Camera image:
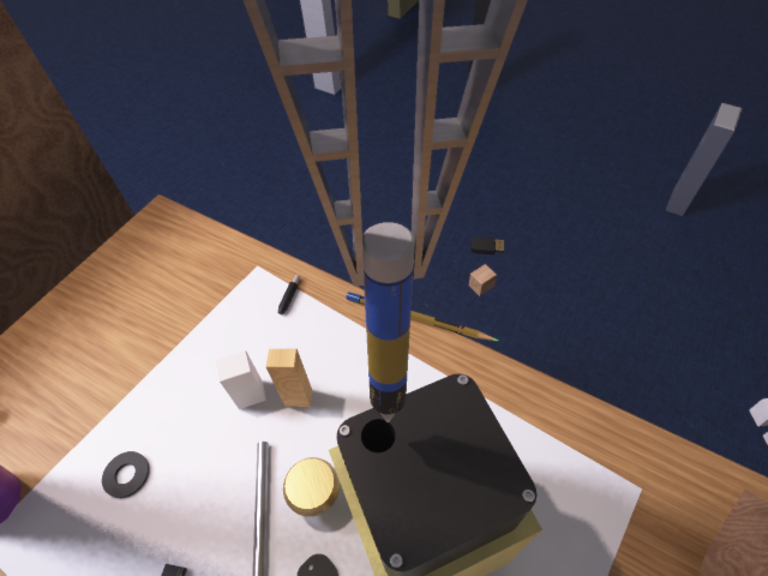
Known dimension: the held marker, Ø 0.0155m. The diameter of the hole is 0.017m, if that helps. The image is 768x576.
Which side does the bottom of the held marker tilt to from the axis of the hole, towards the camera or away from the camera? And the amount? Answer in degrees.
5° towards

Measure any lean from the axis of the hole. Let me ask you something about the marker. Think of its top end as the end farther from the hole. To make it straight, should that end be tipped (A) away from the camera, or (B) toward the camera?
B

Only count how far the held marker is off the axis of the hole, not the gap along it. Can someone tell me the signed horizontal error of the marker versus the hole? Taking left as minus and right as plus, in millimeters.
+5.4 mm

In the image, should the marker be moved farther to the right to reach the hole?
No

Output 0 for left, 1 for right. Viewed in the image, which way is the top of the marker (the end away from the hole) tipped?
1

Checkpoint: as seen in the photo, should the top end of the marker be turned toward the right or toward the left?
left
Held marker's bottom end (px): (387, 420)
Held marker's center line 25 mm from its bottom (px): (387, 394)
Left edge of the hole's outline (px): (360, 438)
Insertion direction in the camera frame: [0.04, 0.57, 0.82]
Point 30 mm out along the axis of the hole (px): (374, 412)
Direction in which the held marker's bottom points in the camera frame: [0.00, 0.64, 0.77]
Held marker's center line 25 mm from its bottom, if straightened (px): (385, 399)
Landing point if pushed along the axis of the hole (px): (389, 434)
